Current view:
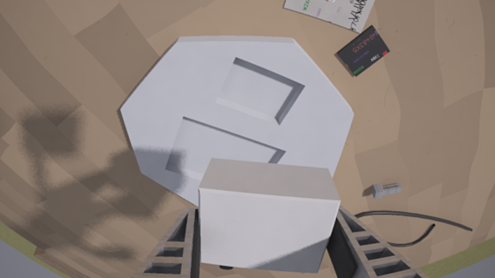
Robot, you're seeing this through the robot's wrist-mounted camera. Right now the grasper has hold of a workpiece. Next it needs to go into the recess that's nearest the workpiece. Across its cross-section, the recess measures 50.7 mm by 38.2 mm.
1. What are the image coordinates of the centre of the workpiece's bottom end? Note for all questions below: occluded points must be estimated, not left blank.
(265,199)

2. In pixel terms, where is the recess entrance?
(259,93)

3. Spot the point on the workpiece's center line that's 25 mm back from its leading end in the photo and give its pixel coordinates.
(264,235)

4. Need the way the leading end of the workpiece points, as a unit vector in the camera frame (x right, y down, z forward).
[0.15, -0.40, 0.90]

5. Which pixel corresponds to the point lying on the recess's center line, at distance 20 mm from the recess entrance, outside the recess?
(260,110)

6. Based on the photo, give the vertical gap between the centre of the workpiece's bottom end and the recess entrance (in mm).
88.5 mm

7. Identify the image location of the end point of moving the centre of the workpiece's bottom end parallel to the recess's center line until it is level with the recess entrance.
(260,91)

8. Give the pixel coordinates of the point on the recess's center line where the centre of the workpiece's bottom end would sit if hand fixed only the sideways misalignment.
(264,201)

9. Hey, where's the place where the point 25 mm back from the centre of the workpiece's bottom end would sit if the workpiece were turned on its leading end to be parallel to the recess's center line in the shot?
(266,250)

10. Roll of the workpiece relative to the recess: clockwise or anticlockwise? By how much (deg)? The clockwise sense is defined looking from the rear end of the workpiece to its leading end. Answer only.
Anticlockwise, 21°

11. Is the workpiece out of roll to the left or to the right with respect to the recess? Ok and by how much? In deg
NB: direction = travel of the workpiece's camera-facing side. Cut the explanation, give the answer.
Left, 21°

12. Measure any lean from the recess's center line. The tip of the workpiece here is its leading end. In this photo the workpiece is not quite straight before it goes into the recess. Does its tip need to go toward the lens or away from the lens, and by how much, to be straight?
Toward the lens, 21°

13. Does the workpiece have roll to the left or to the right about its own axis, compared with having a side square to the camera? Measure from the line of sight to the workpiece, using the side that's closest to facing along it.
Right

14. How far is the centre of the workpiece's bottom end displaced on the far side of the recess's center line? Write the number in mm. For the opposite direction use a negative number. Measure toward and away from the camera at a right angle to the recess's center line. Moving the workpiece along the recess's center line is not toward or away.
-1.5

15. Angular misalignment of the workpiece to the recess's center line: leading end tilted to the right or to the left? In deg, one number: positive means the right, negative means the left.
2

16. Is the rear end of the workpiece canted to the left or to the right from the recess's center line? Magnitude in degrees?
Left, 2°
